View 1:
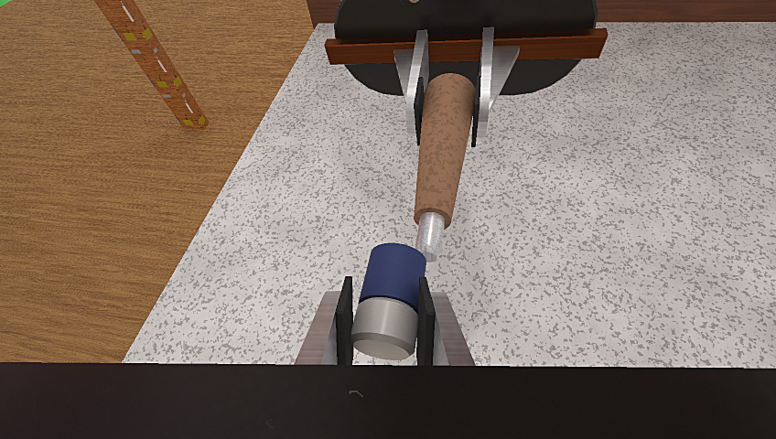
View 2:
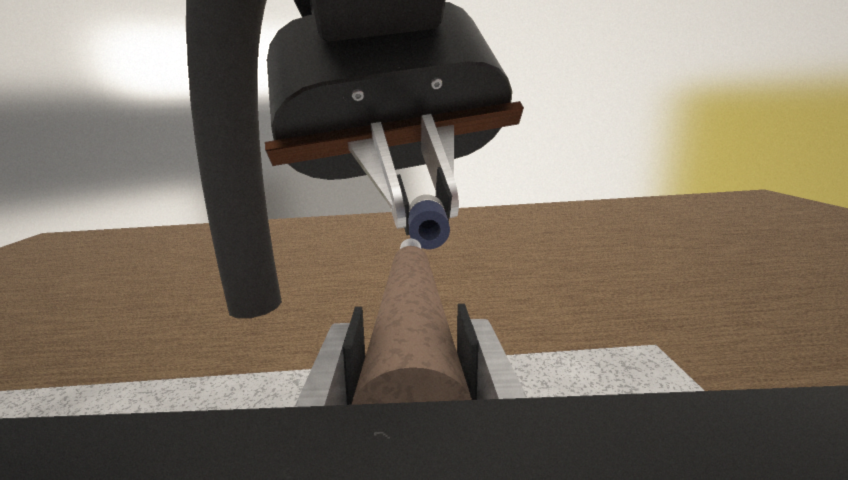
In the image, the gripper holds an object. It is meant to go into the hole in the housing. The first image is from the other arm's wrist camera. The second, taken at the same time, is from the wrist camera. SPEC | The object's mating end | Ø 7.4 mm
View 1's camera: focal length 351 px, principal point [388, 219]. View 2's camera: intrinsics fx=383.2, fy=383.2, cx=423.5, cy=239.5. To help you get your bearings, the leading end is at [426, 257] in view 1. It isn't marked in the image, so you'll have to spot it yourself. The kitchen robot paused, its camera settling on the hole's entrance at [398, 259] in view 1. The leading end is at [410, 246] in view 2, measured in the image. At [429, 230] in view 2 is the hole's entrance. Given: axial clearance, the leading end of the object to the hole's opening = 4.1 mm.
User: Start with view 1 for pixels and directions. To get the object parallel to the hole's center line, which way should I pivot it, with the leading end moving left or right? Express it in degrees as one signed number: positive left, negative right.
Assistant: 0

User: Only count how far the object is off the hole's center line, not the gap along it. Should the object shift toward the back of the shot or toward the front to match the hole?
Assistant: Toward the front

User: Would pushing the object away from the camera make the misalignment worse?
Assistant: Yes

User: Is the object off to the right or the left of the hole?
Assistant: It's off to the right.

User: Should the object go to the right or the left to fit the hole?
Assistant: It should go to the left.

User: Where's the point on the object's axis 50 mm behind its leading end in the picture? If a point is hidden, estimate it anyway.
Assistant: [443, 140]

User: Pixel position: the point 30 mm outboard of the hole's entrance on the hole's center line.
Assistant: [413, 178]

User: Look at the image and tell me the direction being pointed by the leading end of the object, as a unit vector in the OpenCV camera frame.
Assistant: [-0.19, 0.78, -0.60]

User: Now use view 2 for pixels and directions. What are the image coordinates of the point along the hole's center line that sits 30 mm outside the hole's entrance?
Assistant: [435, 265]

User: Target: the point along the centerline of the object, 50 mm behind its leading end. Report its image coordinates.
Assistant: [411, 327]

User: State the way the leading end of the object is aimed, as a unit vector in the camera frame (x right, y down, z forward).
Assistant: [-0.04, -0.36, 0.93]

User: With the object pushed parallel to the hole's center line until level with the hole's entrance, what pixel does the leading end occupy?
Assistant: [410, 241]

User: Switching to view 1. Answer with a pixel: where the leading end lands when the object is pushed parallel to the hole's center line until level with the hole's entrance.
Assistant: [425, 270]

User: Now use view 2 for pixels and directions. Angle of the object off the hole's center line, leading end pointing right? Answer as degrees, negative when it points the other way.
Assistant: 0

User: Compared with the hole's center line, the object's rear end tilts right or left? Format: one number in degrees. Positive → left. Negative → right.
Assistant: 0
